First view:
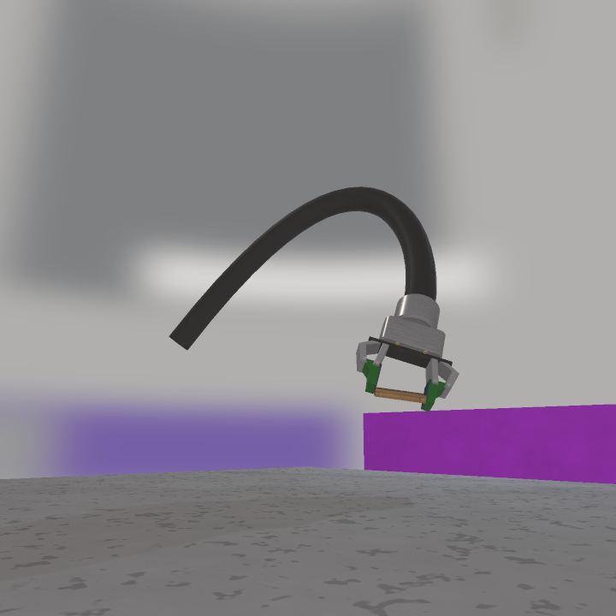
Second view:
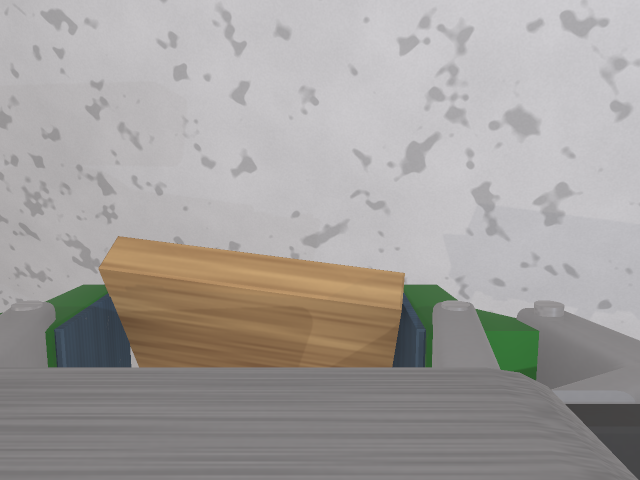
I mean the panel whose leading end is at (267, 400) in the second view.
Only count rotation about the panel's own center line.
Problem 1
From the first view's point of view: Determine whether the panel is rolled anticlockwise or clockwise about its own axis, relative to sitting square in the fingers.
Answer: anticlockwise
